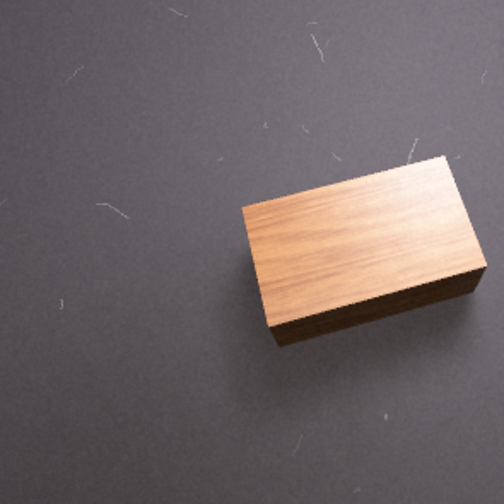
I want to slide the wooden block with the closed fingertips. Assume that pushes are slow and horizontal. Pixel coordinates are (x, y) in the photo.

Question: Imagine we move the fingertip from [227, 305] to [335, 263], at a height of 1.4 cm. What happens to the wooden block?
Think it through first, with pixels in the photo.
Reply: In the photo, it goes mostly right.
The center of mass is at [362, 251].
The push's line passes through the center of mass.
Pushing right, through the center of mass, slides it with almost no turn.
Answer: It slides along with almost no turn.
